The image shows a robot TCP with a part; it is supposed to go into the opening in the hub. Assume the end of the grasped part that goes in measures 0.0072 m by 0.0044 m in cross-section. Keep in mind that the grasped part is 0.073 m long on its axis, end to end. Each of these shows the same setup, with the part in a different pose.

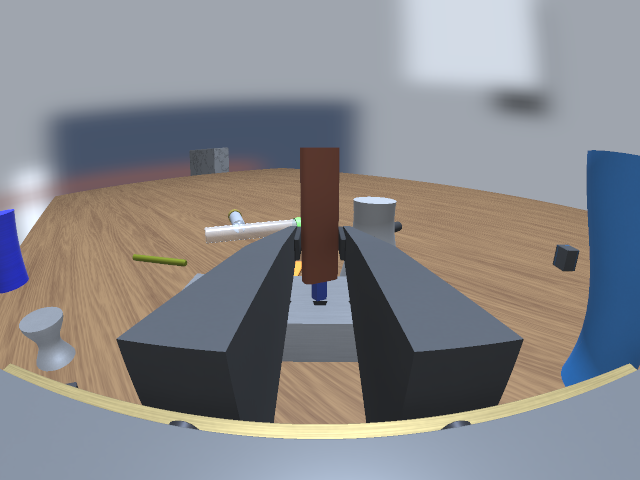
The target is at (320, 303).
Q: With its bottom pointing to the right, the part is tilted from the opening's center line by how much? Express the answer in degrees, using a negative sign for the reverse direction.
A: 0
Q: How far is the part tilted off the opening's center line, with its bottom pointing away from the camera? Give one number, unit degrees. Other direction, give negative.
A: 0
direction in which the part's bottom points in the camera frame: [0.00, 0.96, 0.29]

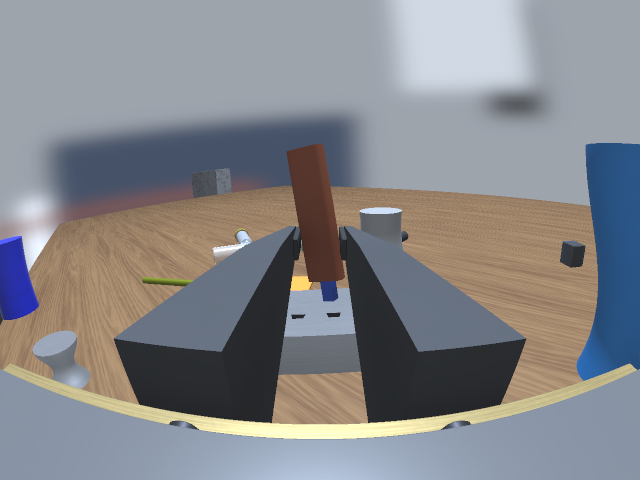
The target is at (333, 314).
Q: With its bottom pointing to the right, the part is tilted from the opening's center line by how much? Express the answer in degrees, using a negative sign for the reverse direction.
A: 6
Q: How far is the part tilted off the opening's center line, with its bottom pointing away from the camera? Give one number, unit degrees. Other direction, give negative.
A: -6
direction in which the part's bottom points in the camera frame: [0.16, 0.98, 0.13]

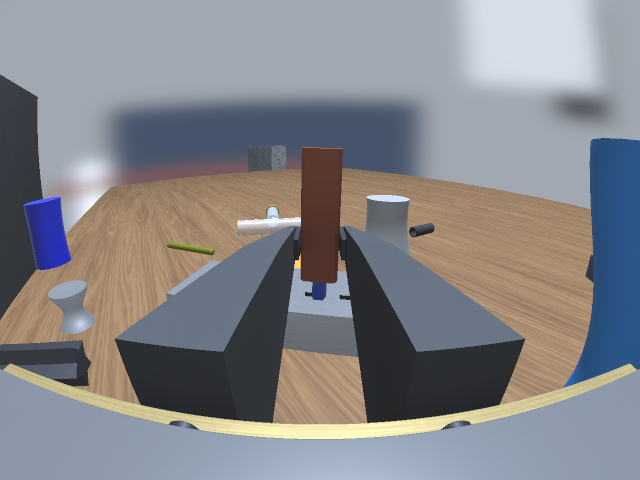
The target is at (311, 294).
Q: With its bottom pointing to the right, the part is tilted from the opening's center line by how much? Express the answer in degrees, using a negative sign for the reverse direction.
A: -1
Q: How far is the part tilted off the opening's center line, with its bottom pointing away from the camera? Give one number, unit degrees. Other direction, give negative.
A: 2
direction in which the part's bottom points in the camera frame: [-0.02, 0.95, 0.32]

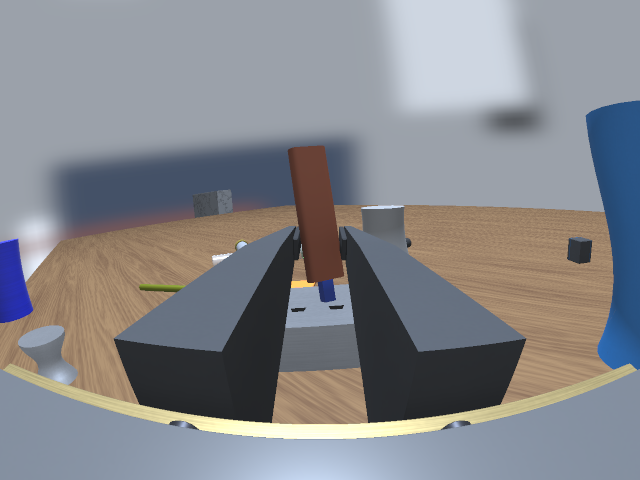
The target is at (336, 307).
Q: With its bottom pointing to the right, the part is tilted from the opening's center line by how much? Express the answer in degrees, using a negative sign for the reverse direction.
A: 5
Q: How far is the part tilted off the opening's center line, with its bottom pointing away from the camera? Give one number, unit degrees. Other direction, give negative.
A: -8
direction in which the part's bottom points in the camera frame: [0.15, 0.99, 0.03]

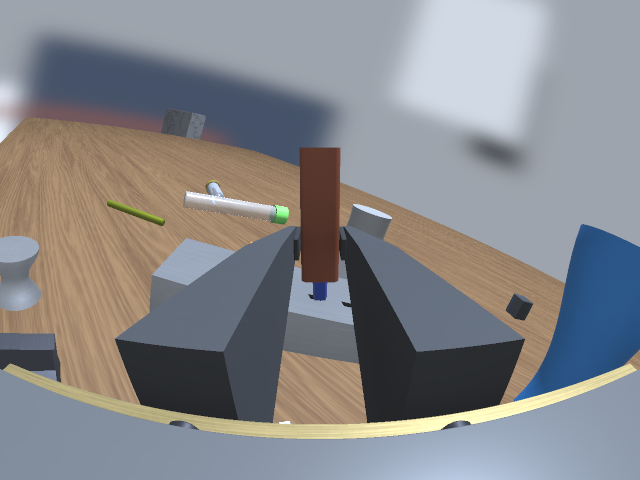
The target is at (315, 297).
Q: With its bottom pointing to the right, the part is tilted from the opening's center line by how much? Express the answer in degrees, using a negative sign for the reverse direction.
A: 17
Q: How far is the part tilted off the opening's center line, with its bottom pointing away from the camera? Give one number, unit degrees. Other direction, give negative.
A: 3
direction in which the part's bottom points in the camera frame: [0.00, 0.96, 0.29]

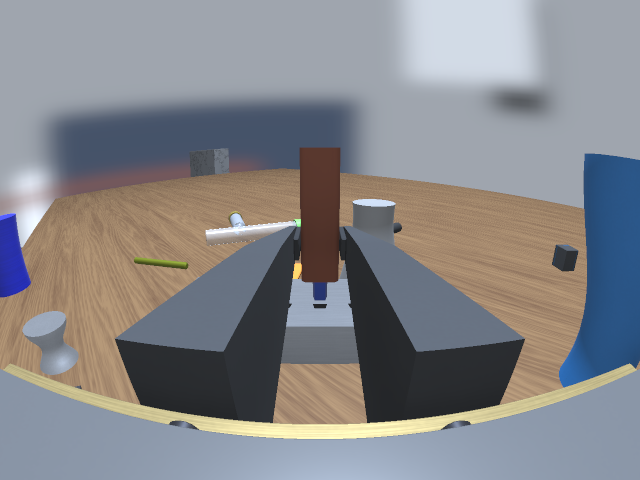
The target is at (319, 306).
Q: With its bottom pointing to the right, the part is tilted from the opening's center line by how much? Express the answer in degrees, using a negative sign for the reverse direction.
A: 0
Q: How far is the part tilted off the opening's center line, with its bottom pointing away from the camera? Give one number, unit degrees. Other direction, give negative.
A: 0
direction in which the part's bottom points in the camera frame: [0.00, 0.96, 0.29]

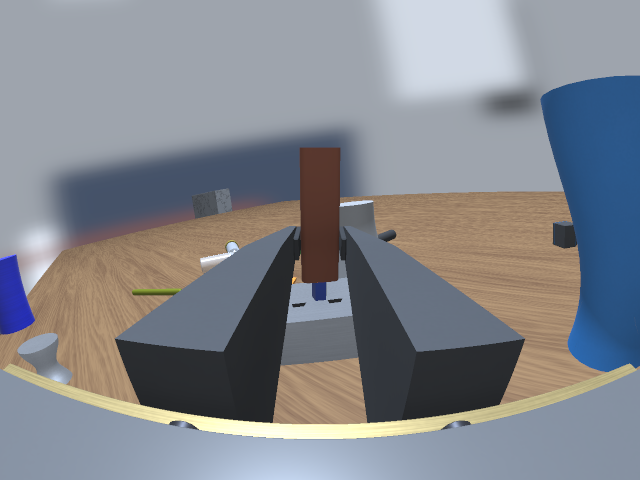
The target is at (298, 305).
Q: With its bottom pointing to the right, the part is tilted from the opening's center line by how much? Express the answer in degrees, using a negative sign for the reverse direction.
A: -7
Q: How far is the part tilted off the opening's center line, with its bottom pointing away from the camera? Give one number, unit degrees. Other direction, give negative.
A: 7
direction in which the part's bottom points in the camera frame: [0.00, 0.96, 0.29]
